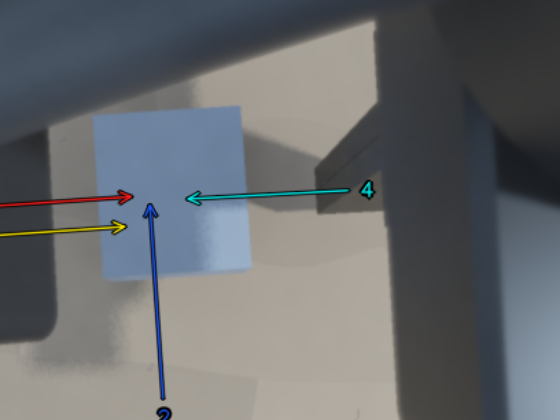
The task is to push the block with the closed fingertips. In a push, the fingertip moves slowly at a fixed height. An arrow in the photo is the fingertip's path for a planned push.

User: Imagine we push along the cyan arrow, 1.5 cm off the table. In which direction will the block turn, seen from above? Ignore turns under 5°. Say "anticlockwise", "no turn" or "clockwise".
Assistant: no turn

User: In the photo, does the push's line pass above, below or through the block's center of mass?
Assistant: Through it

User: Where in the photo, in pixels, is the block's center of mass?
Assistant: (172, 199)
